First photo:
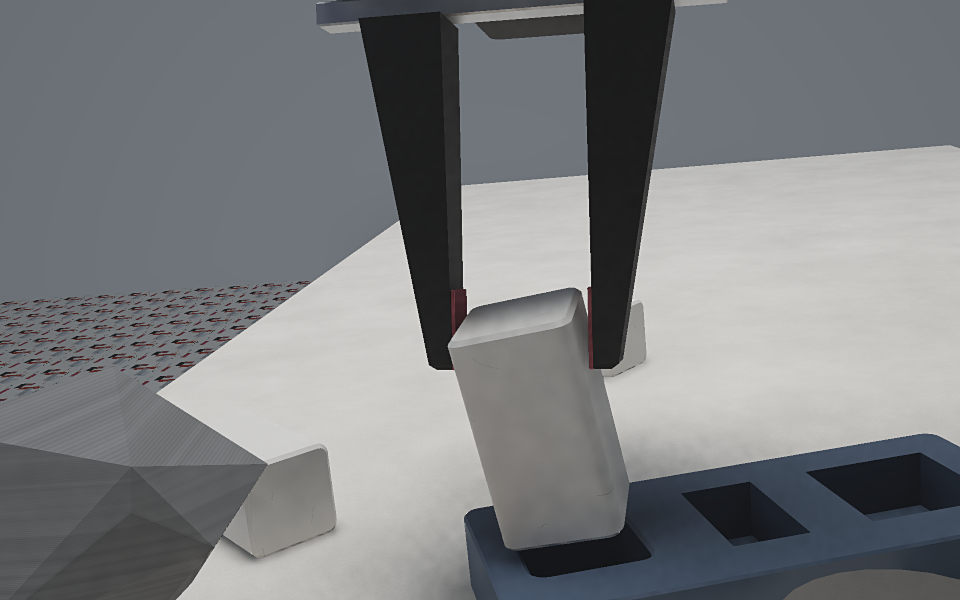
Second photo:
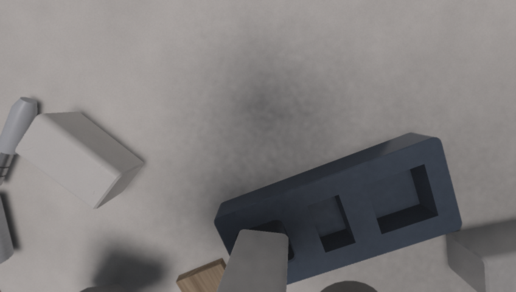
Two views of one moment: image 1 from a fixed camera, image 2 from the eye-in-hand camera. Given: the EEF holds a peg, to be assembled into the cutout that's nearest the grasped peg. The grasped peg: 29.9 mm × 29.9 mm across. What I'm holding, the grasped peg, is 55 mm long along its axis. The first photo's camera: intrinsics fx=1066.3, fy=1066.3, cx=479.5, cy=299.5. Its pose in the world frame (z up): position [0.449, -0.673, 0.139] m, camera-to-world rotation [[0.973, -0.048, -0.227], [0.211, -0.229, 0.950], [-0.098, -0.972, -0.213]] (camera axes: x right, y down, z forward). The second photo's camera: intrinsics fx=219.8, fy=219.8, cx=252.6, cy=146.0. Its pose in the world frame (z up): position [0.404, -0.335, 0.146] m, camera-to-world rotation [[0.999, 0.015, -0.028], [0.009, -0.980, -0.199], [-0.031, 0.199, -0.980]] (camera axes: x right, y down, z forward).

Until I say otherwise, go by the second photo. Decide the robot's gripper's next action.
Swing the peg's back end 9° right and 3° towards the camera, pivoting on its tip. Turn it 22° counterclockwise, as seen from its back end. Move the peg 1.7 mm right and 1.5 mm away from the camera. Then slide it straight in.
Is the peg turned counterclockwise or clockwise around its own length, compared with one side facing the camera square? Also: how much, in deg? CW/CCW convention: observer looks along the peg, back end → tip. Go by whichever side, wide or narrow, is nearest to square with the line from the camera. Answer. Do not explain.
9° counterclockwise
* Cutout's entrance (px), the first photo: [578, 540]
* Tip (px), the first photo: [569, 516]
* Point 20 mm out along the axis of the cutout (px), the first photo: [571, 466]
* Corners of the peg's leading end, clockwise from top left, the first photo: [525, 499], [626, 483], [619, 536], [509, 552]
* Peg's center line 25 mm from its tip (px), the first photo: [545, 426]
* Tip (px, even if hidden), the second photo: [263, 251]
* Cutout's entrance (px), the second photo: [266, 247]
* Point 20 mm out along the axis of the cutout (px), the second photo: [267, 270]
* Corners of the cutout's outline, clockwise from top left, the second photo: [235, 235], [279, 219], [296, 259], [253, 273]
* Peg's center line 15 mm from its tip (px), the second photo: [259, 270]
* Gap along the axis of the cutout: 5.8 mm
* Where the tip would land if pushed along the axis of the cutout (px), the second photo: [263, 245]
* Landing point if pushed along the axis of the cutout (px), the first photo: [571, 538]
